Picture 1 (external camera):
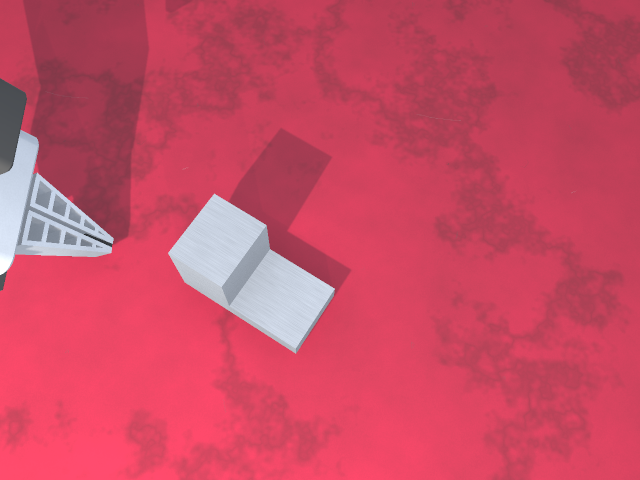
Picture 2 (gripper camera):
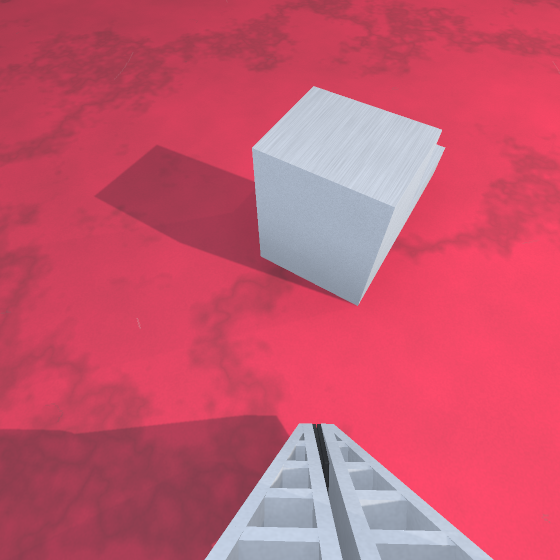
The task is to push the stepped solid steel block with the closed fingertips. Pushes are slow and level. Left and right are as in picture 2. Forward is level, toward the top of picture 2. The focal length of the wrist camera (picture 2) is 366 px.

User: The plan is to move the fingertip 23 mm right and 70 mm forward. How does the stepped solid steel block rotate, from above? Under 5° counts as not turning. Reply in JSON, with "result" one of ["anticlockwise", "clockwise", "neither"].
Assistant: {"result": "anticlockwise"}
